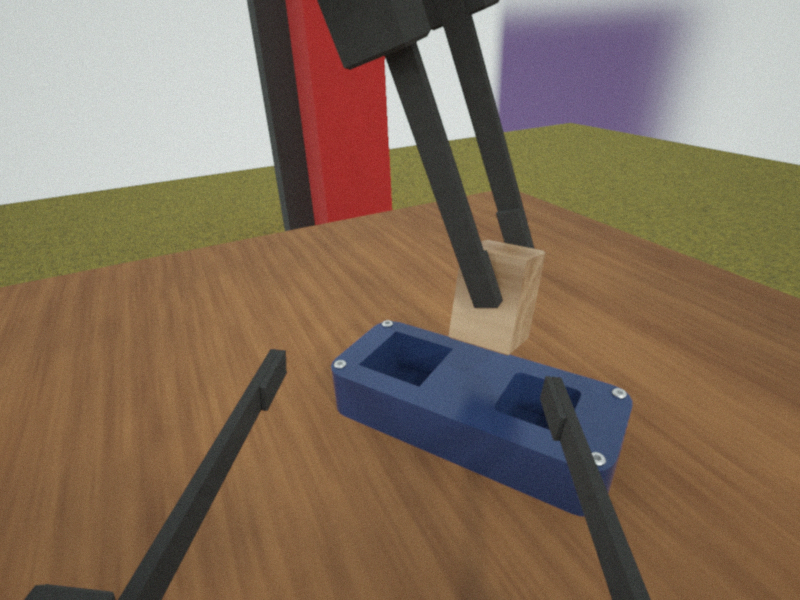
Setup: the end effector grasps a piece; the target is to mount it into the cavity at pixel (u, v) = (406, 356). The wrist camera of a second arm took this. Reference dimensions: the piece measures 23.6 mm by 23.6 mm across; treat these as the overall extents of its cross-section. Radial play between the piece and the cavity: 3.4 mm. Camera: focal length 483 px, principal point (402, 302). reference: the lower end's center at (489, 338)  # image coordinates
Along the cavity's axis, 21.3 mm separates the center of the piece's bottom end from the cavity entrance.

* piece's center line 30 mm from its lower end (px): (502, 262)
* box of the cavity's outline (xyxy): [358, 331, 453, 386]
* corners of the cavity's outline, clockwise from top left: (358, 364), (395, 331), (453, 348), (419, 386)
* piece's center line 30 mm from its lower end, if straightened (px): (493, 267)
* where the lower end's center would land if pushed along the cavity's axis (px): (486, 382)
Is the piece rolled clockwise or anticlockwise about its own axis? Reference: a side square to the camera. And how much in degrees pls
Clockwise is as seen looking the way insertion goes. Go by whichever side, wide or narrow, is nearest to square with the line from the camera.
clockwise, 18 degrees
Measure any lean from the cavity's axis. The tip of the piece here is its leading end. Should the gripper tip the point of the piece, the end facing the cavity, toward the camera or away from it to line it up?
Away from it
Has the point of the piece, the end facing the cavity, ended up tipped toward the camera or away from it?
Toward the camera
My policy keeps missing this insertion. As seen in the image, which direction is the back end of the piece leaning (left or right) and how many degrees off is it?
Right, 7 degrees
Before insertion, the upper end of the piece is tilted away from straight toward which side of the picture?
Right
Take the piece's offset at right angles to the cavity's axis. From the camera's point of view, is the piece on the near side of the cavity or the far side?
The near side.
